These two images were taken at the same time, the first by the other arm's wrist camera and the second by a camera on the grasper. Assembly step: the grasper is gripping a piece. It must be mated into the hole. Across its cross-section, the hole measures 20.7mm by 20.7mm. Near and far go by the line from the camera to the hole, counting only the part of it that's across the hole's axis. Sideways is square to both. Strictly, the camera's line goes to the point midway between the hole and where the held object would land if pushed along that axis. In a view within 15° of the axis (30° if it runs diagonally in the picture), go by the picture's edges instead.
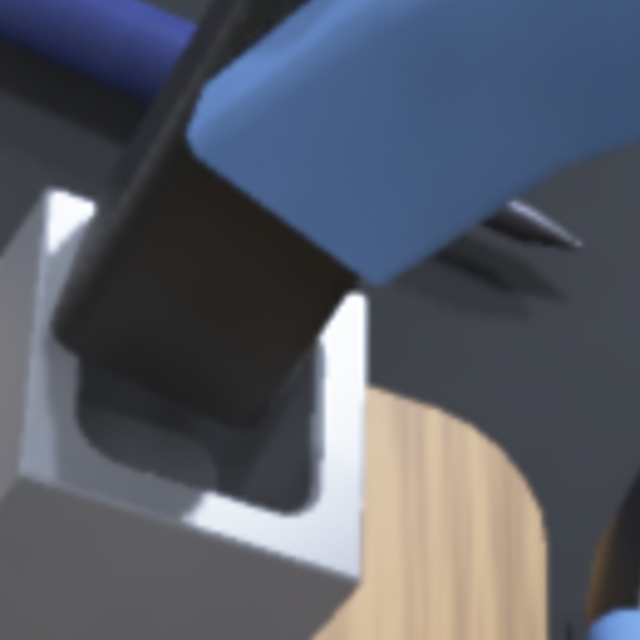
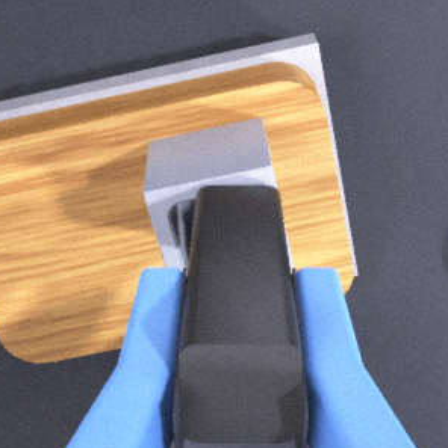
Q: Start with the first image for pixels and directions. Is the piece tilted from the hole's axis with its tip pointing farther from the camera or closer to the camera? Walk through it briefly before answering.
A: Tip at (180, 305)
10 mm back along its center line: (225, 235)
If it were straight, that would be at (234, 235)
The difference has a component of 4.9 px closer to the camera
At about 8.7 px/mm, that's 4.9 / 8.7 = 0.6 mm
Its tail end leans asin(0.6 / 10) = 3° that way, so its tip points farther from the camera
Answer: Farther

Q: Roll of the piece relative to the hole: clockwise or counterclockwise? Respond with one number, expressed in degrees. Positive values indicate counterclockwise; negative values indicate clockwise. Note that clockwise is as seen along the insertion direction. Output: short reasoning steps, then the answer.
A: Across its tip, its midline runs from (74, 255) to (286, 355)
Matched to the hole, that would run from (70, 274) to (289, 336)
So it's rolled about 12° clockwise
Answer: -12

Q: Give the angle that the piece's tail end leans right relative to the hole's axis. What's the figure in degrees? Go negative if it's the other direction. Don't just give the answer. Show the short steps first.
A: Tip at (180, 305)
10 mm back along its center line: (225, 235)
If it were straight, that would be at (234, 235)
The difference has a component of 7.0 px left
At about 12.56 px/mm, that's 7.0 / 12.56 = 0.6 mm
Its tail end leans asin(0.6 / 10) = 3° that way, so its tip points right
Answer: -3

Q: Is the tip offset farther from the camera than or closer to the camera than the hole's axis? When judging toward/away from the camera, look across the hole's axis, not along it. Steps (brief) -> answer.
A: The first image: tip at (180, 305), hole at (203, 380)
The second image: tip at (238, 224), hole at (221, 235)
Let g be the gap along the axis, d the offset away from the first image's camera, and s the offset to the right in the first image
s ≈ -5.2 mm
In the first image it looks 3.7 mm out along the axis: 0.7 g + 0.72 d + 0.01 s = 3.7
In the second image it looks 4.0 mm across the axis (right is positive): 0.96 d - 0.27 s = 4.0
Solving: g = 2.6 mm, d = 2.7 mm
Answer: Farther
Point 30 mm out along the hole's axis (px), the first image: (373, 163)
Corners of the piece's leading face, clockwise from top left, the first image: (106, 174), (313, 273), (257, 442), (41, 340)
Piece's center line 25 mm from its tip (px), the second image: (238, 279)
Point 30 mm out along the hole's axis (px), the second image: (225, 312)
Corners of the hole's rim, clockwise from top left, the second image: (167, 206), (255, 188), (272, 262), (188, 279)
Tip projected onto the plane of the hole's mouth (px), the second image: (237, 218)
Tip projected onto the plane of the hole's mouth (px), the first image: (167, 323)

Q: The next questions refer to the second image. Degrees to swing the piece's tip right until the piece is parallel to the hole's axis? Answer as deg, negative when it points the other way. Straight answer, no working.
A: -2

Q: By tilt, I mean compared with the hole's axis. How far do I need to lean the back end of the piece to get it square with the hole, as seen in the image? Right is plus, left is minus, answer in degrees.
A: 2°

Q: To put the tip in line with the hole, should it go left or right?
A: Left

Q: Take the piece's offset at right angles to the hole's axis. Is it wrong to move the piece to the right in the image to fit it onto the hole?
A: Yes
